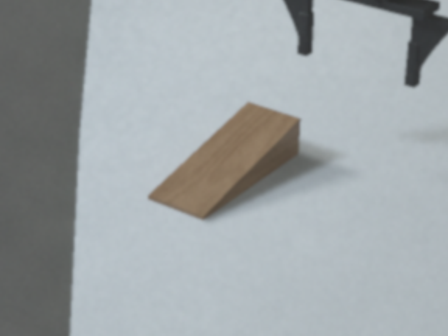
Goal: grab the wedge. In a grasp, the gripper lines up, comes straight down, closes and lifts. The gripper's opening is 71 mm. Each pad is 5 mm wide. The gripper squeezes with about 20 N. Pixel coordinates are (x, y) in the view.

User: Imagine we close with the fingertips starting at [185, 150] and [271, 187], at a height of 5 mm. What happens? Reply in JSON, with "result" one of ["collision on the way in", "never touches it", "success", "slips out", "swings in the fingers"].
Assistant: {"result": "success"}
